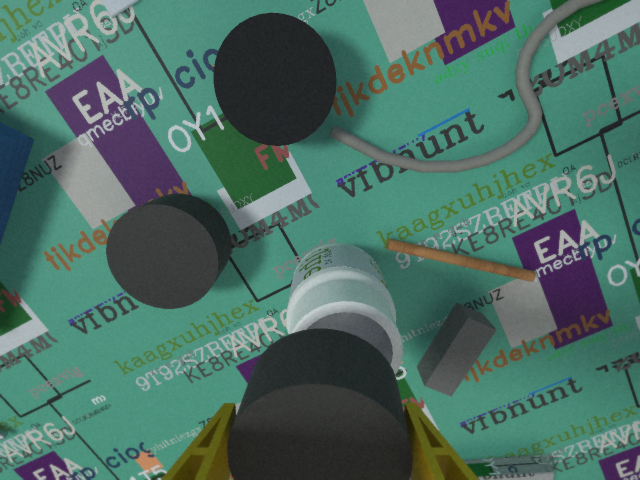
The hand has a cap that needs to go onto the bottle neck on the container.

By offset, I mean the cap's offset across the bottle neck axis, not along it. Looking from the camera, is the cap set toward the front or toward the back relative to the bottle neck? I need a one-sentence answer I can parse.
It is set toward the back.

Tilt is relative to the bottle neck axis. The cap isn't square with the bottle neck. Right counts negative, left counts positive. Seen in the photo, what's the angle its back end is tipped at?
3°

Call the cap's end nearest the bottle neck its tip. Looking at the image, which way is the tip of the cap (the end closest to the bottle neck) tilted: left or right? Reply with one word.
right

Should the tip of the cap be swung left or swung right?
It should be swung left.

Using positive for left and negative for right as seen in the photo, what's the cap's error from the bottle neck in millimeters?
+8 mm

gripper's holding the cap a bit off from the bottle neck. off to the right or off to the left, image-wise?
to the left

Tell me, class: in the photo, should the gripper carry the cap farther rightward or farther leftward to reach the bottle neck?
It should carry it farther rightward.
